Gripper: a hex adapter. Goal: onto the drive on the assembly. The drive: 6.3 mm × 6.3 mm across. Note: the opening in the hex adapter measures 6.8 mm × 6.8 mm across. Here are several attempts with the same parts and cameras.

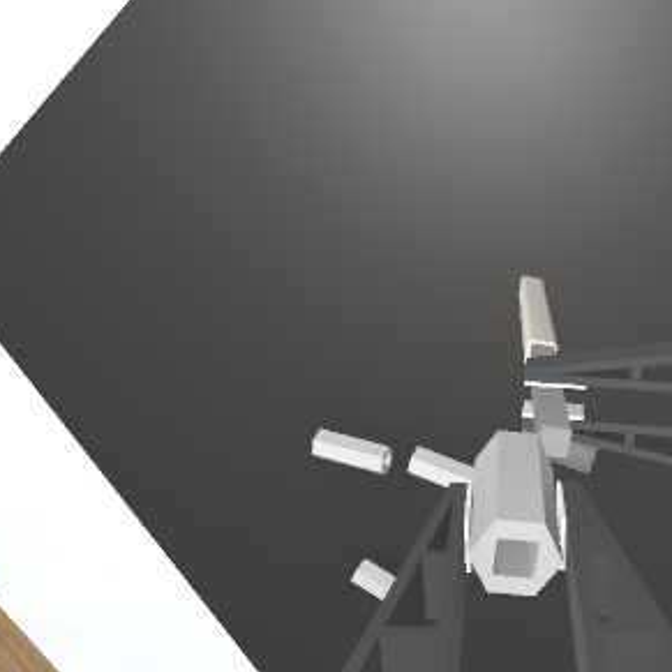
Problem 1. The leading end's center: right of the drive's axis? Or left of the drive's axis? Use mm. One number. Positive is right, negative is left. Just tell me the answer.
-8.5

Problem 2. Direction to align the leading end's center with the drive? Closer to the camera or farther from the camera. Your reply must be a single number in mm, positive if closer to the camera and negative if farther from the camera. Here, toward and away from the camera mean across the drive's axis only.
1.2

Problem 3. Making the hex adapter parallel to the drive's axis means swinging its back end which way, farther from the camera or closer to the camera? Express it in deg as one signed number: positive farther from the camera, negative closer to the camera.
-1
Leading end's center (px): (513, 462)
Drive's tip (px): (554, 441)
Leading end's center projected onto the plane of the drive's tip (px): (513, 451)
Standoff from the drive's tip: 6.1 mm

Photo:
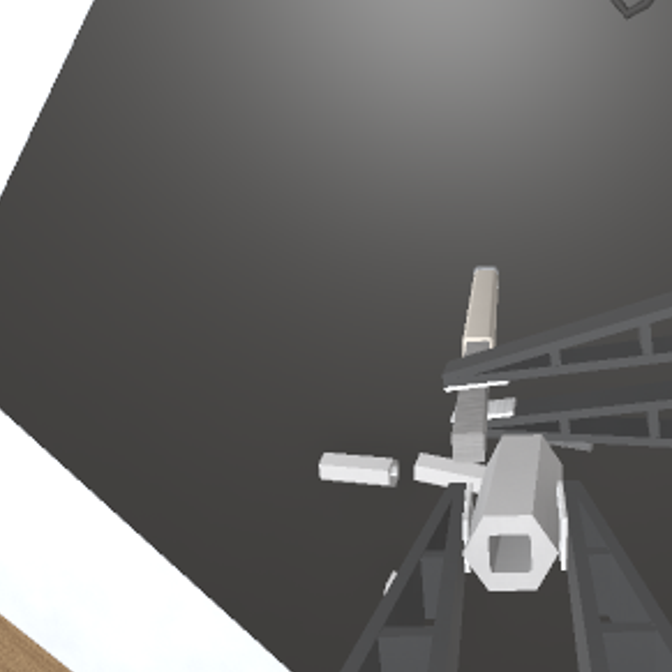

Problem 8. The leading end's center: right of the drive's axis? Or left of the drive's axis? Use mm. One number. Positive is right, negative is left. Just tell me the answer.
11.2

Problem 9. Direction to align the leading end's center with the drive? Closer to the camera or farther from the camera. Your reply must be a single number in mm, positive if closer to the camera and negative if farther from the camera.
3.2

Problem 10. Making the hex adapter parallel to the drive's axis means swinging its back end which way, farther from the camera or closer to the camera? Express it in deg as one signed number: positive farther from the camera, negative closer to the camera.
2
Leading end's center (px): (524, 466)
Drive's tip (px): (468, 448)
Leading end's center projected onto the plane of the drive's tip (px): (524, 464)
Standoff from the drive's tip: 0.7 mm

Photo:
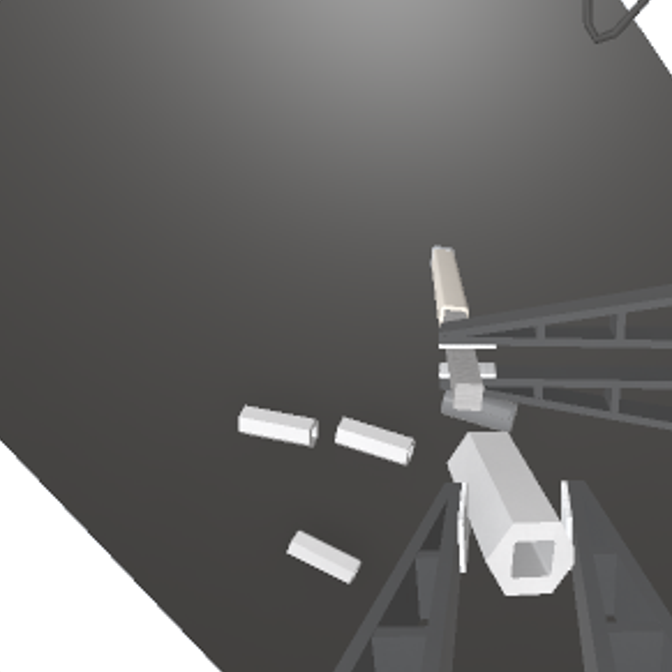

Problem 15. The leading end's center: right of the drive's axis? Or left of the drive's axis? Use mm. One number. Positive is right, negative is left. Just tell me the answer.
0.8

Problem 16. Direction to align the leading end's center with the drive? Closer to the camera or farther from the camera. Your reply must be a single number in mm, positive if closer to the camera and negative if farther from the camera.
3.7

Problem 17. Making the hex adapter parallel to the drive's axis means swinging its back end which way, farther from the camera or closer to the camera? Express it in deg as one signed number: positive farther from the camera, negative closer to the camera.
-2
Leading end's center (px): (484, 462)
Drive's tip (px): (468, 397)
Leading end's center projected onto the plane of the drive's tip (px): (474, 411)
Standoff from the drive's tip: 28.0 mm

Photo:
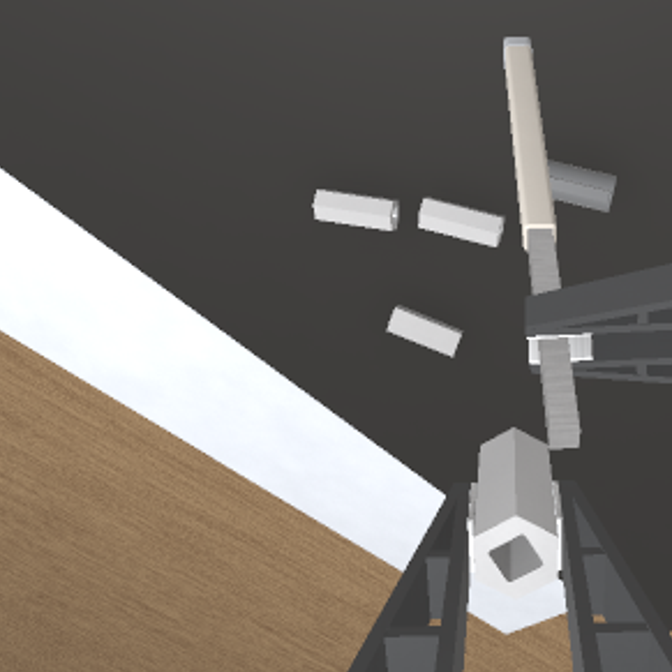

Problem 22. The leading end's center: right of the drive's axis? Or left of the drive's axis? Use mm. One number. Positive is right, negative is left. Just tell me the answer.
-10.7

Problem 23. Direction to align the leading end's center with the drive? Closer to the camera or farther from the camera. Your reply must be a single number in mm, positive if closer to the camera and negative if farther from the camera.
-3.5

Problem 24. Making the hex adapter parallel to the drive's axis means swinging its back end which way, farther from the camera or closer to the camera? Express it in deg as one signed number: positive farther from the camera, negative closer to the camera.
29
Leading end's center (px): (514, 462)
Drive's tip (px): (564, 439)
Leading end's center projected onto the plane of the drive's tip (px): (512, 433)
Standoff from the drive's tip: 7.5 mm

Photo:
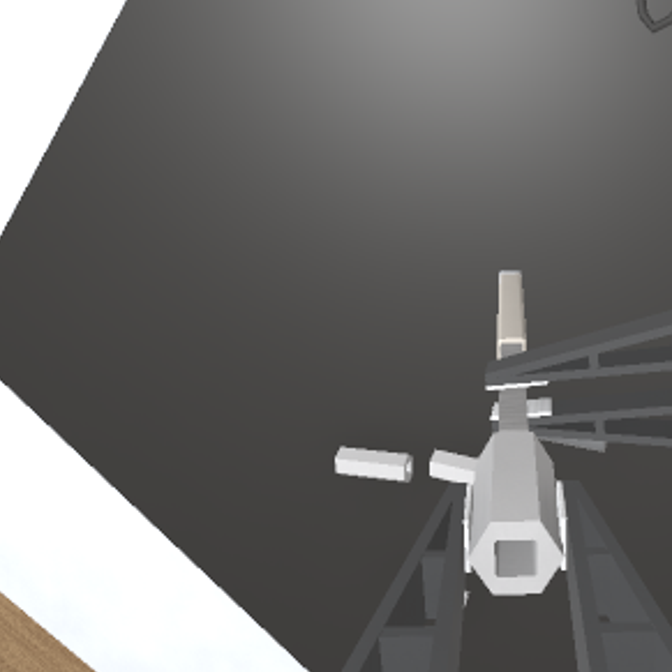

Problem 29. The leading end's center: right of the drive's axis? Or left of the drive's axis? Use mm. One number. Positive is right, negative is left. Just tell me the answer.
0.0

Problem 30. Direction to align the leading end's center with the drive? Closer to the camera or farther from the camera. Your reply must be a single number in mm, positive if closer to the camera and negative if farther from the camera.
0.0

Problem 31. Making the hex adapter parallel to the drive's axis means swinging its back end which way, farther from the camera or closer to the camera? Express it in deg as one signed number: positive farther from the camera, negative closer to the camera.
0
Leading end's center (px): (514, 462)
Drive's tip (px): (513, 444)
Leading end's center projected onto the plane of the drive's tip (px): (513, 444)
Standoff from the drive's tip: 9.1 mm

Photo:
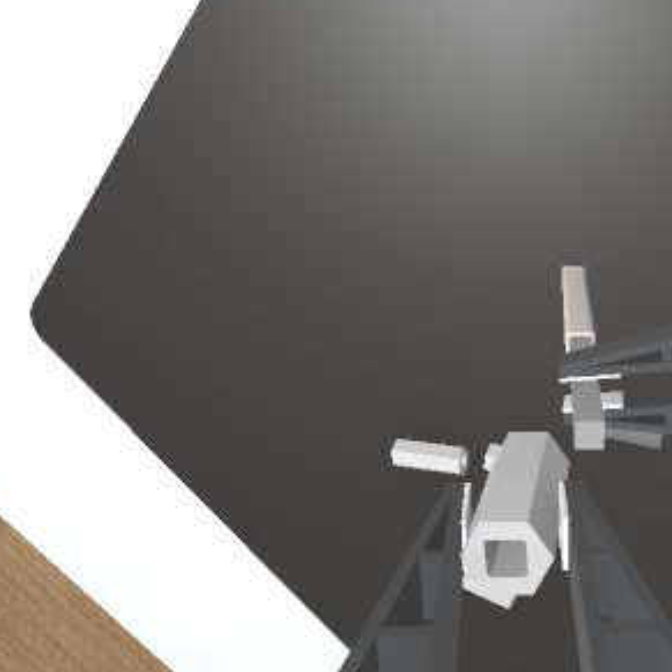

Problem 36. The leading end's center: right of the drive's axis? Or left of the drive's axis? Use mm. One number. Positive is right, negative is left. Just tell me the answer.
-12.2

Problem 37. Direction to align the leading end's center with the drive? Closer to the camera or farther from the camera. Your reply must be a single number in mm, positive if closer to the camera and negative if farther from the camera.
0.2

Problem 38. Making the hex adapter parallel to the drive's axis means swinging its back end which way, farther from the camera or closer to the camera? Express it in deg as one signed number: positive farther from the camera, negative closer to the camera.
0
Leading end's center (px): (530, 462)
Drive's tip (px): (589, 435)
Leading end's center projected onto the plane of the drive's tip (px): (532, 437)
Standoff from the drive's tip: 12.7 mm

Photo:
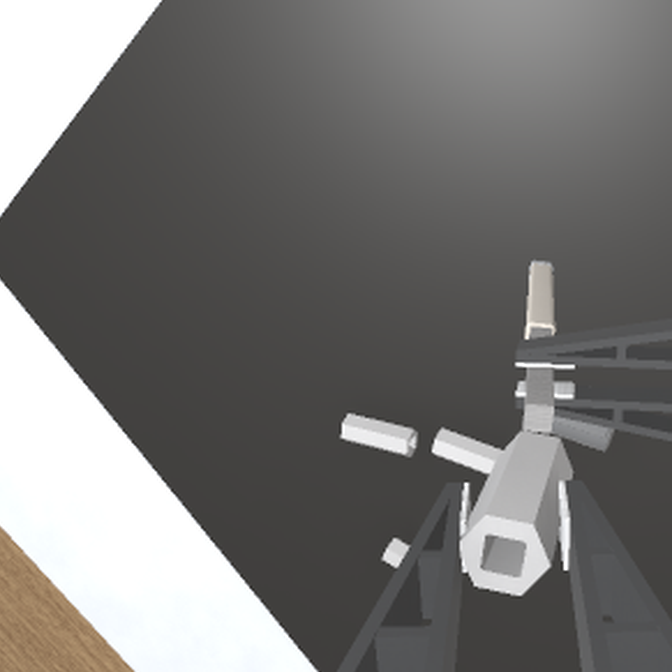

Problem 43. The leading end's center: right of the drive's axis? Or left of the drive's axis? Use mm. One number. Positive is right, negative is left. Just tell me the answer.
-0.4

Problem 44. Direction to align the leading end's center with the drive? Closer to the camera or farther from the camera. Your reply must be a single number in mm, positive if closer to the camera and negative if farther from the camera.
2.2

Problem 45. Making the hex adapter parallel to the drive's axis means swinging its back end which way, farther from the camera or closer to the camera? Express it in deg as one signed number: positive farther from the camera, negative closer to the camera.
1
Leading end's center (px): (535, 464)
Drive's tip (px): (538, 418)
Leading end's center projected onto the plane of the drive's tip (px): (536, 427)
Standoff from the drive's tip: 19.5 mm
